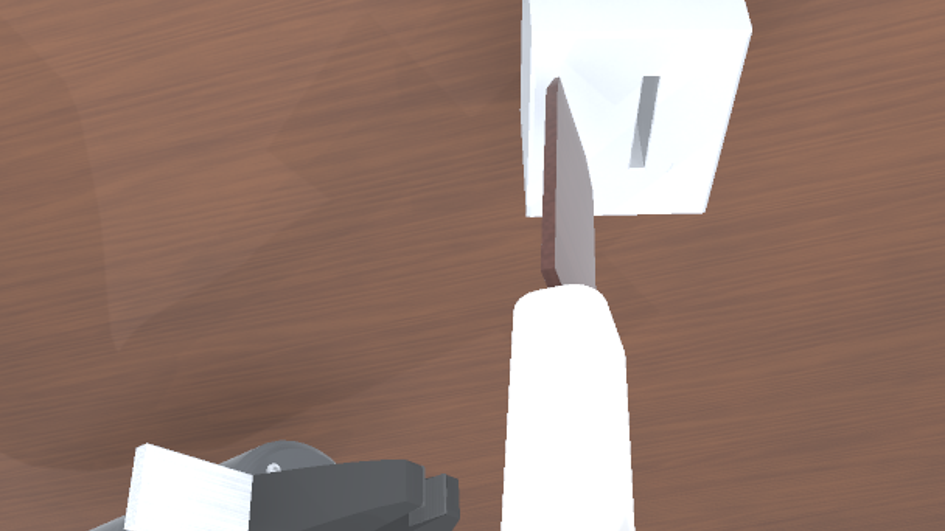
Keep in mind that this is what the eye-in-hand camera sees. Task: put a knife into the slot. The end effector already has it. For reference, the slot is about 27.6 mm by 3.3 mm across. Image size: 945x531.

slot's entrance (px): (643, 125)
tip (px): (570, 119)
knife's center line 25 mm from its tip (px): (570, 198)
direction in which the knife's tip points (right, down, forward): [0.00, -0.69, 0.73]
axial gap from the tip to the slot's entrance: 3.6 mm
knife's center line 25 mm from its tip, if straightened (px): (580, 215)
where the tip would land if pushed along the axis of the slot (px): (569, 106)

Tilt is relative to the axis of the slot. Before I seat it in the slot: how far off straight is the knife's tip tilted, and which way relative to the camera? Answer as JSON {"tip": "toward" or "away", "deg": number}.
{"tip": "away", "deg": 11}

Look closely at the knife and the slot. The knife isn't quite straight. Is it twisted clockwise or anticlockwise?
anticlockwise

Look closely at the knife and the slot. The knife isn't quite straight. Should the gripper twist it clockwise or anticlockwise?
clockwise

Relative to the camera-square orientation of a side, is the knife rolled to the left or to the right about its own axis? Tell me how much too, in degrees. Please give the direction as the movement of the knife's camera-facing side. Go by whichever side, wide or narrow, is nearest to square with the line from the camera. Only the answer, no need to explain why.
15° left

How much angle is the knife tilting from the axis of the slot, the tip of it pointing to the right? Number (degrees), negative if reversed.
3

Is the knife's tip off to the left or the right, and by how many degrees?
The right, 3°

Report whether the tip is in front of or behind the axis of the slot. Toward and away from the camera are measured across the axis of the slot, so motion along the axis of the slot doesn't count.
in front

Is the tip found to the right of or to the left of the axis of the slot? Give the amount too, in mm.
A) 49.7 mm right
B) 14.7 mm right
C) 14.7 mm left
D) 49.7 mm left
C
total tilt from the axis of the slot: 11°
